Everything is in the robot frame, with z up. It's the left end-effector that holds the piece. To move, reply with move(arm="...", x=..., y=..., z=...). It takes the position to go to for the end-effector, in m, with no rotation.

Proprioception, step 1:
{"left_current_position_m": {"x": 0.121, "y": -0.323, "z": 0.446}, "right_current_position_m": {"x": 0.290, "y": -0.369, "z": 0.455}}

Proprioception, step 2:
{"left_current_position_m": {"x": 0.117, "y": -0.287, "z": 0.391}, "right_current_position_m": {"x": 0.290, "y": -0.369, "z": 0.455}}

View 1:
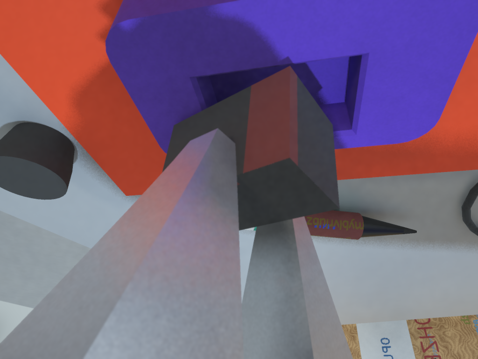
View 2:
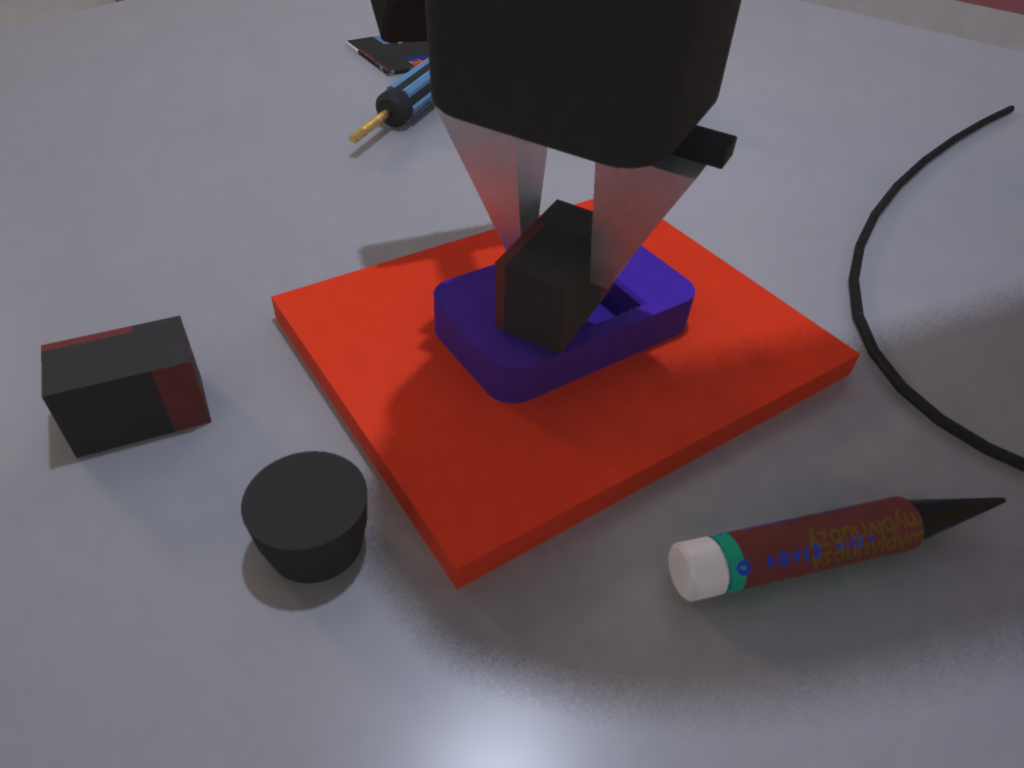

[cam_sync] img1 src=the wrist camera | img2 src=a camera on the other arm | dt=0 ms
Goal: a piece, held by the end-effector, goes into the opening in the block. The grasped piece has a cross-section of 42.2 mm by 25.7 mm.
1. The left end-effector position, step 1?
{"x": 0.121, "y": -0.323, "z": 0.446}

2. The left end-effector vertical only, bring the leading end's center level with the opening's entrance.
move(arm="left", x=0.117, y=-0.287, z=0.388)
